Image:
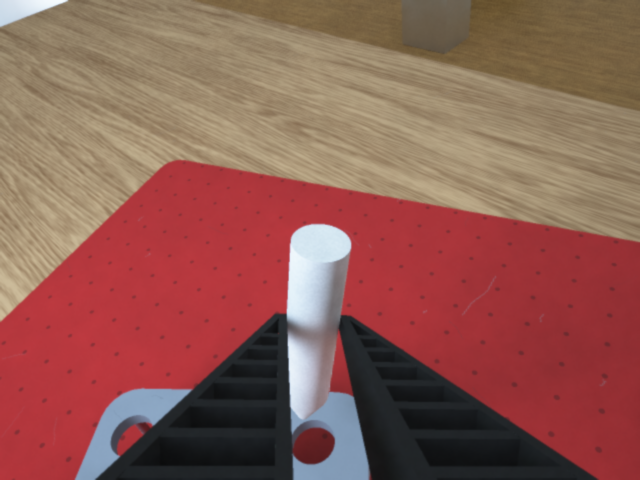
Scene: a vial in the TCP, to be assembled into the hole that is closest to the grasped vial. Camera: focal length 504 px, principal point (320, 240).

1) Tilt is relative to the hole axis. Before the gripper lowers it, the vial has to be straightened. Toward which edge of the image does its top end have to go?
Left

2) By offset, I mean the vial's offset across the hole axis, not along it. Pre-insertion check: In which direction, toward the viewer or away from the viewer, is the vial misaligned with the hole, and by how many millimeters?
Away from the viewer, 1.6 mm
